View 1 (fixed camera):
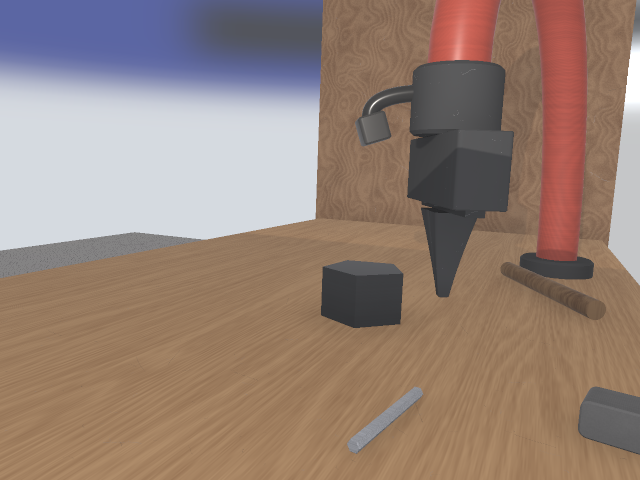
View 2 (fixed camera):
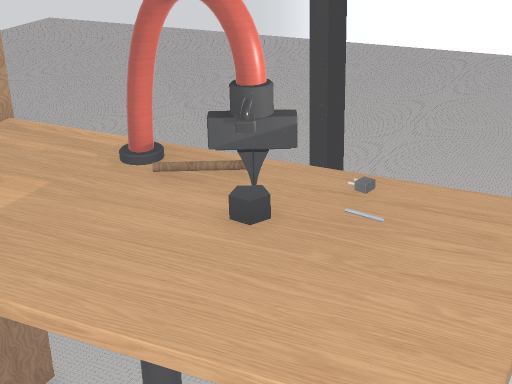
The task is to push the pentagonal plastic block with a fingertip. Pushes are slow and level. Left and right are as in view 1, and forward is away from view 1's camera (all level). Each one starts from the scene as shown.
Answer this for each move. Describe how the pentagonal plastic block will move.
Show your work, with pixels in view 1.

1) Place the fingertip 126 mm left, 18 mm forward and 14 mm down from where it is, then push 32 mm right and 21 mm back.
Center of mass: [363, 292]
Path: [297, 301] to [332, 309]
Looking along the push, its line passes 19 mm right of the center of mass.
Pushing on the right turns it counterclockwise.
Answer: It slides, and turns counterclockwise by about 25° (seen from above).

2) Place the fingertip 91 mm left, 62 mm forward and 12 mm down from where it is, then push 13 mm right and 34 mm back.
Center of mass: [363, 292]
Path: [334, 289] to [349, 298]
The line of the push goes through the center of mass.
That leaves almost no lever to turn it.
Answer: It slides along with almost no turn.
